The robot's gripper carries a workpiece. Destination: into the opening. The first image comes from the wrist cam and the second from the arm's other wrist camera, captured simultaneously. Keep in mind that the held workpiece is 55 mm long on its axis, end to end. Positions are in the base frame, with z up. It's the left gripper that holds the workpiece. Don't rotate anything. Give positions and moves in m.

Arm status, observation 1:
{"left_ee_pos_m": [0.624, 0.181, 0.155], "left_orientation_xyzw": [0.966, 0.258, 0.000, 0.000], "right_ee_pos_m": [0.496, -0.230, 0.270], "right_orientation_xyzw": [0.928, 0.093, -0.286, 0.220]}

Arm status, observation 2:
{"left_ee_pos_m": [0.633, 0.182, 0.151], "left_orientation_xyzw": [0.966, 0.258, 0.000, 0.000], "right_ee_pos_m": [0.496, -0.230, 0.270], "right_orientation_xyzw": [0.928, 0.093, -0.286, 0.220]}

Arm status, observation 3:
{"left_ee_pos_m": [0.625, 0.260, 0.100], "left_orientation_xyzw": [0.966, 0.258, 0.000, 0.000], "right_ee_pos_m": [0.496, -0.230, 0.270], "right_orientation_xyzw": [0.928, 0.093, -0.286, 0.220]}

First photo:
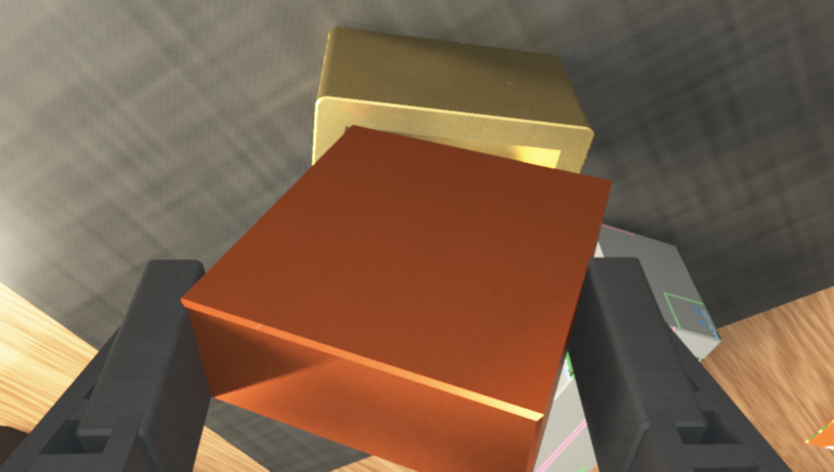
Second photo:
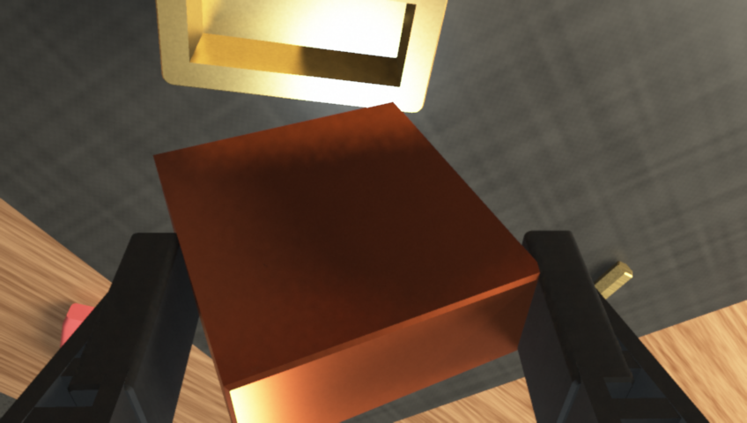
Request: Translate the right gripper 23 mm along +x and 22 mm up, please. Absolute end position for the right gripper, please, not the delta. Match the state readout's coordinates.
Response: [0.519, -0.230, 0.292]
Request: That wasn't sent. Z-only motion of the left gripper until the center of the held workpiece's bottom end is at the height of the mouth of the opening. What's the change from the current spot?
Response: [0.000, 0.000, -0.030]
